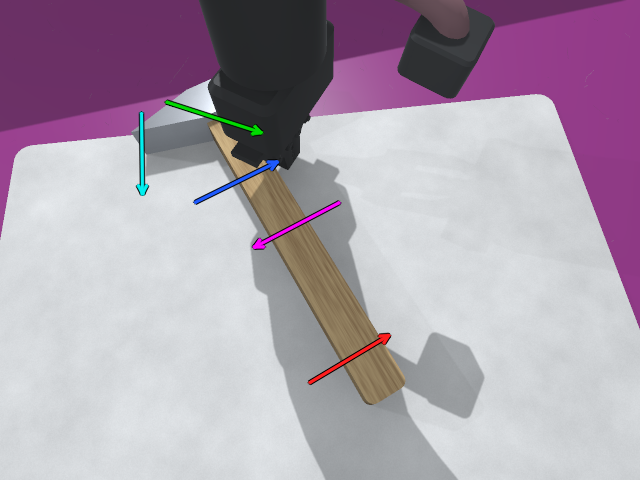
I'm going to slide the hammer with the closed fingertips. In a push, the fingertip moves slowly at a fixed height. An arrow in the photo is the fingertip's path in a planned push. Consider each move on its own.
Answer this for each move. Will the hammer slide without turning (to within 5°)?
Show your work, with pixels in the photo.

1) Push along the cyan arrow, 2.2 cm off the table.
Center of mass: (229, 120)
Path: (141, 113) to (142, 193)
Looking along the push, its line passes 6.9 cm right of the center of mass.
Pushing on the right turns it counterclockwise.
Answer: No

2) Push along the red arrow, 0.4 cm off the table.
Center of mass: (229, 120)
Path: (309, 382) to (388, 335)
Looking along the push, its line passes 20.9 cm right of the center of mass.
Pushing on the right turns it counterclockwise.
Answer: No

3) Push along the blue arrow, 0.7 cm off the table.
Center of mass: (229, 120)
Path: (195, 202) to (277, 162)
Looking along the push, its line passes 4.9 cm right of the center of mass.
Pushing on the right turns it counterclockwise.
Answer: No
